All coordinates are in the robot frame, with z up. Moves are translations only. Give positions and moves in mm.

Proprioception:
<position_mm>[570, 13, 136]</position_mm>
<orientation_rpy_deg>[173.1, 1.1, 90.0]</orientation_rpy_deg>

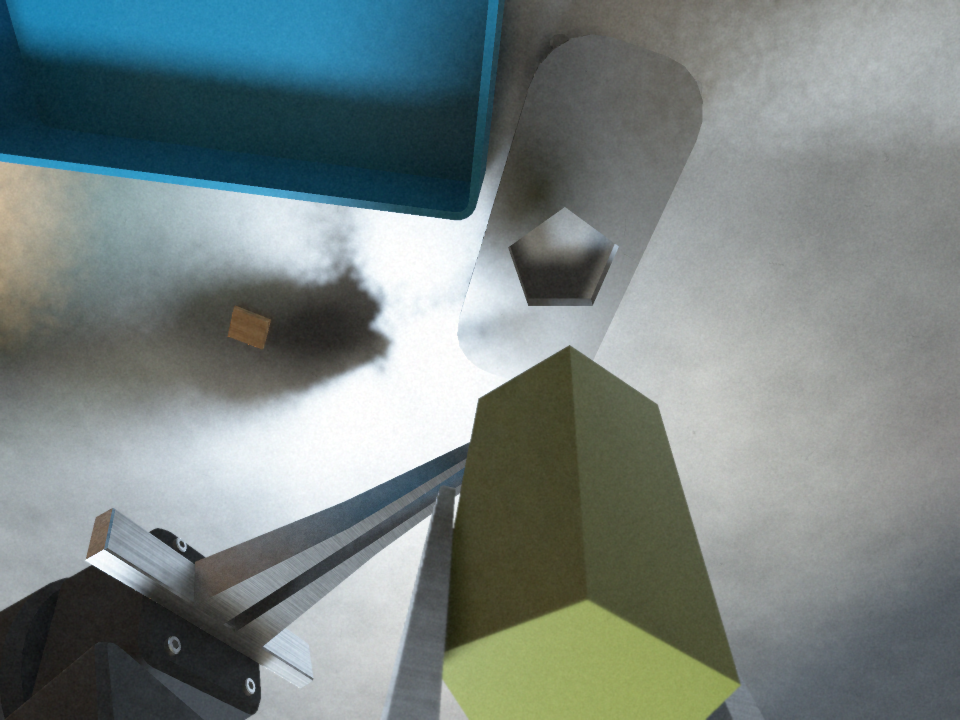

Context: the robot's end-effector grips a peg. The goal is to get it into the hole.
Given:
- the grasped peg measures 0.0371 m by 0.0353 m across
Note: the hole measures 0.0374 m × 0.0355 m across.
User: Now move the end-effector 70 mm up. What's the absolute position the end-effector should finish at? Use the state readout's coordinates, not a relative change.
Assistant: [570, 13, 206]
